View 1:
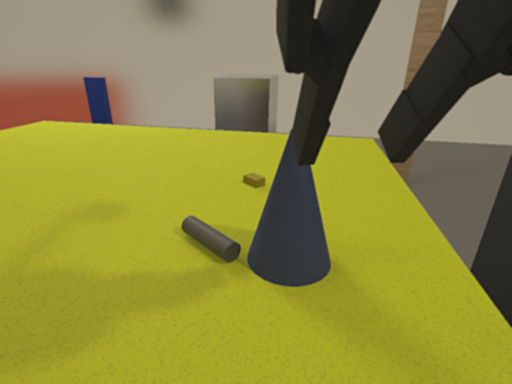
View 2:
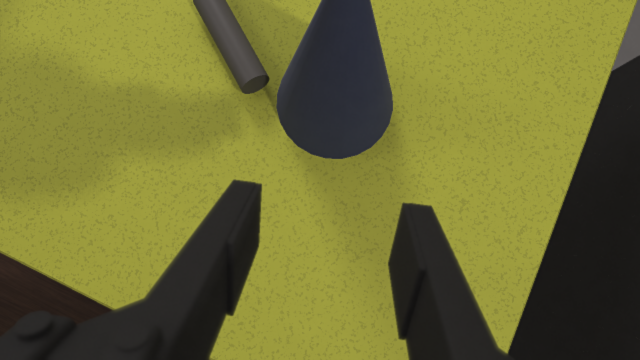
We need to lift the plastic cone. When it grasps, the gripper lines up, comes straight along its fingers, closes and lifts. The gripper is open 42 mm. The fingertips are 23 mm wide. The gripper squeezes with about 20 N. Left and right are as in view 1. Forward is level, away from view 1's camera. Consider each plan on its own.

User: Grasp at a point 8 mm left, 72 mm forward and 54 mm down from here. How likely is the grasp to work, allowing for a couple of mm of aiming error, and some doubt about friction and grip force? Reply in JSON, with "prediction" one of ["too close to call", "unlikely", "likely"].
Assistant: {"prediction": "unlikely"}

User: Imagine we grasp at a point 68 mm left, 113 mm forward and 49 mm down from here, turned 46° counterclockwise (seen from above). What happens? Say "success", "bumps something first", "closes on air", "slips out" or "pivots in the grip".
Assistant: closes on air

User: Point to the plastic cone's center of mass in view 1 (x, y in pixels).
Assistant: (290, 226)

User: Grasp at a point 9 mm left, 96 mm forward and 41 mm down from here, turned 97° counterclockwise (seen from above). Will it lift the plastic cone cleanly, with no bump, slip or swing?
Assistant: Yes.

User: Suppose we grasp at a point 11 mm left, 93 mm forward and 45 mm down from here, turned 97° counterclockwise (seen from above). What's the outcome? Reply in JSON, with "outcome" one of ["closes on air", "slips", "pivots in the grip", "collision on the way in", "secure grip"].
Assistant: {"outcome": "secure grip"}

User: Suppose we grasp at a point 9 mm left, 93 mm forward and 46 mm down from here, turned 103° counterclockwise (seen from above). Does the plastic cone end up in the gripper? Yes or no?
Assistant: Yes
